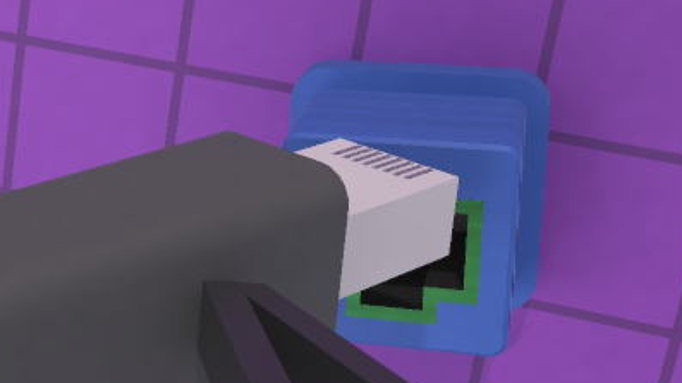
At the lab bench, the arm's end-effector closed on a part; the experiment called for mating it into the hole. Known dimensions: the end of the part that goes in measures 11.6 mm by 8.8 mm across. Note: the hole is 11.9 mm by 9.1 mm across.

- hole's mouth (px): (393, 246)
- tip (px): (395, 194)
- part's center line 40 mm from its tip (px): (22, 325)
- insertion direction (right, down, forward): [0.33, -0.30, 0.89]
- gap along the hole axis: 5.1 mm
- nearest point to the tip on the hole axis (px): (387, 266)
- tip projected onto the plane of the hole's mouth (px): (401, 176)
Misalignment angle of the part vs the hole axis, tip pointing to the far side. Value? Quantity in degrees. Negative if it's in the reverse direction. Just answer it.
-8
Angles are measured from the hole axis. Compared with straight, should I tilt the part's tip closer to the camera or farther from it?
Farther from the camera.
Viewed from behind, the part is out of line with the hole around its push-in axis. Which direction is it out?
Clockwise
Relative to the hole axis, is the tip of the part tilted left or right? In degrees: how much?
right, 29 degrees
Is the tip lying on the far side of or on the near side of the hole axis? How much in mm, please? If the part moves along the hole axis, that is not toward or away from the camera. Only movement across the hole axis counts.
near side, 6.2 mm
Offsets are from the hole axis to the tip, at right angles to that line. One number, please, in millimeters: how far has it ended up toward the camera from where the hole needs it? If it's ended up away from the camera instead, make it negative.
+6.2 mm
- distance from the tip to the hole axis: 6.4 mm
